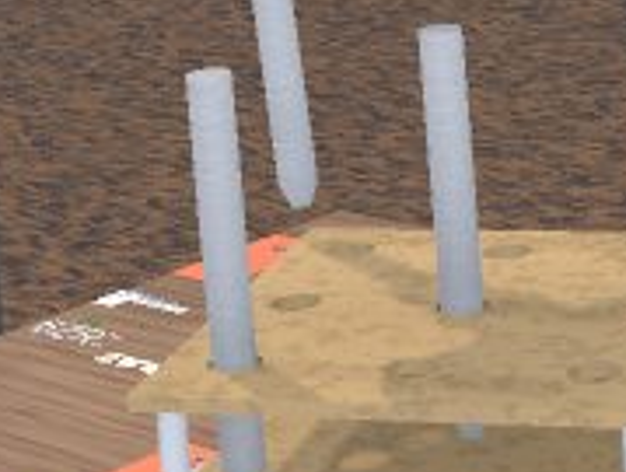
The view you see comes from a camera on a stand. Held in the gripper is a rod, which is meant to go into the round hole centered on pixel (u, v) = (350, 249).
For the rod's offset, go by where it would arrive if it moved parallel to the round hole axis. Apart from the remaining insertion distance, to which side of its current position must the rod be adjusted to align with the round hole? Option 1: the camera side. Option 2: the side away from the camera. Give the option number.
1
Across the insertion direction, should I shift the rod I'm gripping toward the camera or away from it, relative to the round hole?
I should shift it toward the camera.
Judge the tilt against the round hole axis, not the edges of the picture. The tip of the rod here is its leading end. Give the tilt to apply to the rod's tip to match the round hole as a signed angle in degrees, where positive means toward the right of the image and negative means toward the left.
-3°
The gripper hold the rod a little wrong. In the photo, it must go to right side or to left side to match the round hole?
Right side
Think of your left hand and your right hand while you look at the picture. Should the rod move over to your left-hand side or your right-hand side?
It should move over to the right-hand side.
